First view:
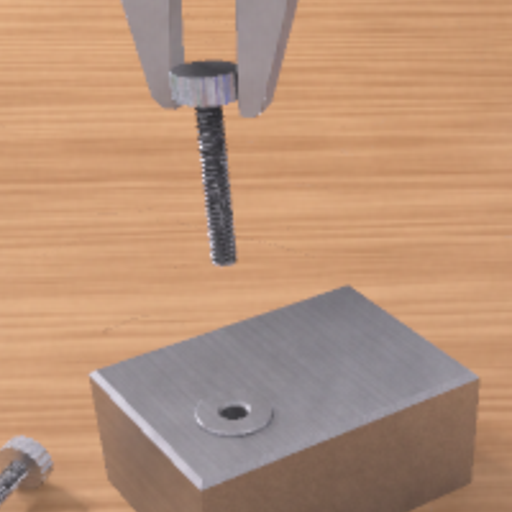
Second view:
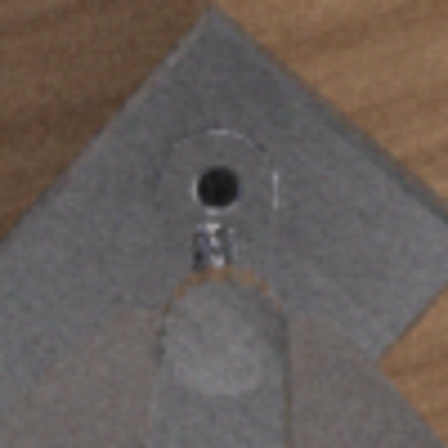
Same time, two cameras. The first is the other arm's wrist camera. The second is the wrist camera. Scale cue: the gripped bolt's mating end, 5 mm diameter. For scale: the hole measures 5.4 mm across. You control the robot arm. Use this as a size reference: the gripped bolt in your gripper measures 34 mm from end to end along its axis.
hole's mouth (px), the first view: (234, 410)
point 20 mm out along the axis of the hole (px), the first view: (226, 323)

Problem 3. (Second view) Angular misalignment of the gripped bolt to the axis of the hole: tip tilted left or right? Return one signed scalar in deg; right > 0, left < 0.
-3
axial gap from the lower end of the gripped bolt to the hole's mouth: 0.0324 m
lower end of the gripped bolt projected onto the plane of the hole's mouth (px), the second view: (215, 196)
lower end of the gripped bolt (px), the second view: (212, 243)
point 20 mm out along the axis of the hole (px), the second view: (215, 216)
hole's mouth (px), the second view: (217, 190)
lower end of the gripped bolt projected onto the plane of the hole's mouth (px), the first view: (236, 407)
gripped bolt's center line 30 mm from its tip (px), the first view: (207, 93)
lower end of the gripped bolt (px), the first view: (224, 262)

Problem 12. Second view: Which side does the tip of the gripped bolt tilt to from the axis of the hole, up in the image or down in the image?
up

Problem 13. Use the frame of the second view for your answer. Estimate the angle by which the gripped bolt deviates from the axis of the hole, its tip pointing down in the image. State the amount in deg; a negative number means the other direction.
-4
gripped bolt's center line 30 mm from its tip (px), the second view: (222, 325)
